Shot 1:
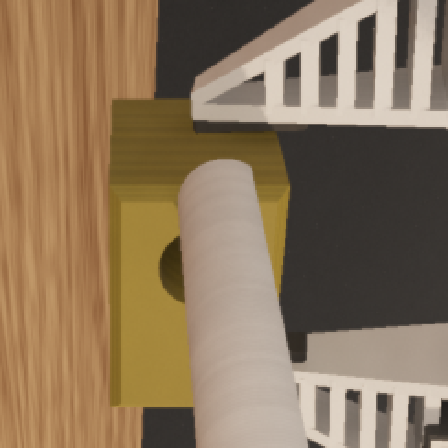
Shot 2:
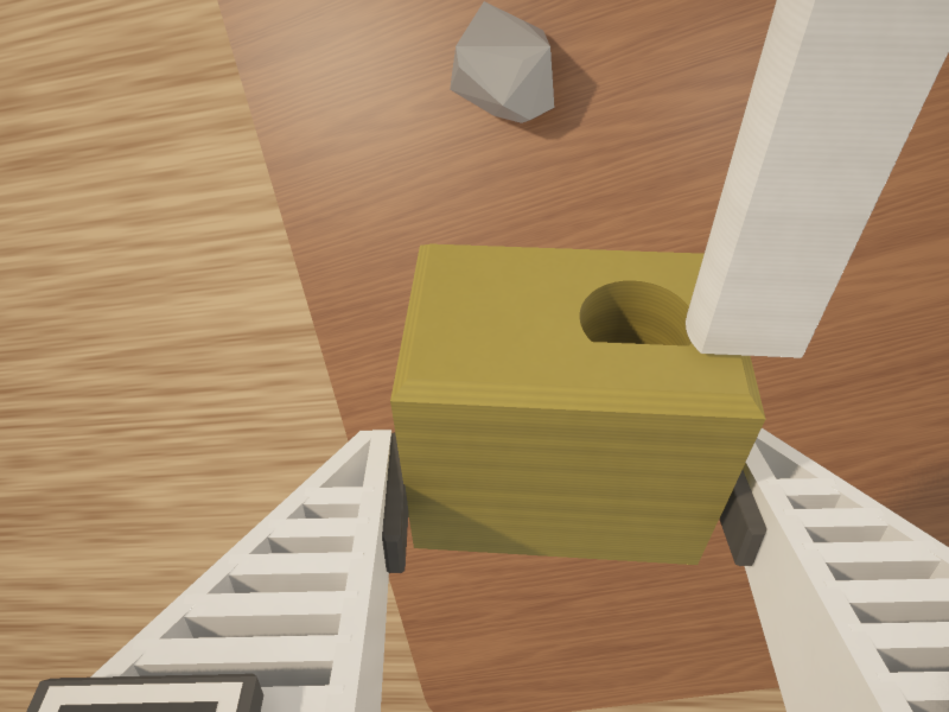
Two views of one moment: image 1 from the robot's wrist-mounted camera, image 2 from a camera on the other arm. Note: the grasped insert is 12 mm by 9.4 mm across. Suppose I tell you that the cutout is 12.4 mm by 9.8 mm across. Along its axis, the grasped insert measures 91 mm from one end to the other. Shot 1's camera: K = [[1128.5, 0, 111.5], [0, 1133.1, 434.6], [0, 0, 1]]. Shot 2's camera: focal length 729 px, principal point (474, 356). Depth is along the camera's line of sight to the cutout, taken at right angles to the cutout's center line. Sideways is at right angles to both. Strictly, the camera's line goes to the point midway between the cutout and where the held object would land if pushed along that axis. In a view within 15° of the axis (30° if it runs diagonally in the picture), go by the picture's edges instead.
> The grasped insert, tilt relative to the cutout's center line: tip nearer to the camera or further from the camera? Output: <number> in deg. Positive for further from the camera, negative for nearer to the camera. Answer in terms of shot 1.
0

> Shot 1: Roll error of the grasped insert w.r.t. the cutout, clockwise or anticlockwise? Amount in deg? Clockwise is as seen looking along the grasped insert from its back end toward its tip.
0 deg

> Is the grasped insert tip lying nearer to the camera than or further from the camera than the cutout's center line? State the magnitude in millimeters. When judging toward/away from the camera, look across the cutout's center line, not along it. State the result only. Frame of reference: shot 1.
Nearer, 10.2 mm

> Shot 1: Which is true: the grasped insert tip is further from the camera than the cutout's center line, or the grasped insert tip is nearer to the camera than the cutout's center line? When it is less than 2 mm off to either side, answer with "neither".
Nearer

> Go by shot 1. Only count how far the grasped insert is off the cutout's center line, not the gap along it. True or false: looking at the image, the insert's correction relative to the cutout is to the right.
False

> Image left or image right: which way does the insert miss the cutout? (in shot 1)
Image right
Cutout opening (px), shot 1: (202, 268)
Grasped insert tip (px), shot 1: (222, 201)
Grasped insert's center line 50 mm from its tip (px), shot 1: (256, 428)
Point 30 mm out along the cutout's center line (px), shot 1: (215, 392)
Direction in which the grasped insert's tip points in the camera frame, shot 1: [0.01, -0.61, 0.79]
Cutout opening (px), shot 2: (637, 319)
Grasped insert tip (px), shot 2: (745, 330)
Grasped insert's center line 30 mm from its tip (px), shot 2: (853, 43)
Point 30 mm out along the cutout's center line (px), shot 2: (696, 42)
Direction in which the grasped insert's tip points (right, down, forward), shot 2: [0.01, 0.67, 0.74]
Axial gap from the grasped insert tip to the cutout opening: 1.1 mm
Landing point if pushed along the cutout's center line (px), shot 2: (742, 338)
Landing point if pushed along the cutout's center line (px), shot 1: (222, 198)
